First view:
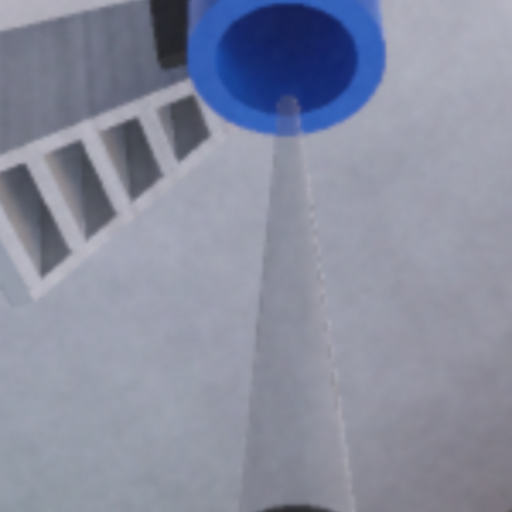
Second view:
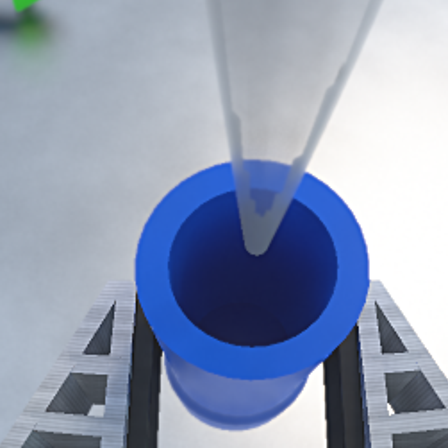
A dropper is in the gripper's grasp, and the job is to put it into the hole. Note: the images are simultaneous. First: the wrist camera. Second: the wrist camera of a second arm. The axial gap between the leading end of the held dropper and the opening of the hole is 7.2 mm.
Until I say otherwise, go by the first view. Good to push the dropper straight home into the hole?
Yes. It's lined up and straight, so slide it straight in.
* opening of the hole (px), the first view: (286, 60)
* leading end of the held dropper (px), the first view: (288, 102)
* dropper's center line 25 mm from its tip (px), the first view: (291, 274)
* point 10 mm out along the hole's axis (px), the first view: (288, 120)
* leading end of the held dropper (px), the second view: (256, 244)
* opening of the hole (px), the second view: (253, 265)
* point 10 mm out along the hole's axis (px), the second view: (258, 234)
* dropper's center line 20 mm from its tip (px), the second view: (270, 151)
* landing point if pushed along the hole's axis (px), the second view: (253, 265)
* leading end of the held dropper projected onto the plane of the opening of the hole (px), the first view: (286, 60)
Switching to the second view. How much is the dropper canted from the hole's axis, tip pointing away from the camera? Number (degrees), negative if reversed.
0
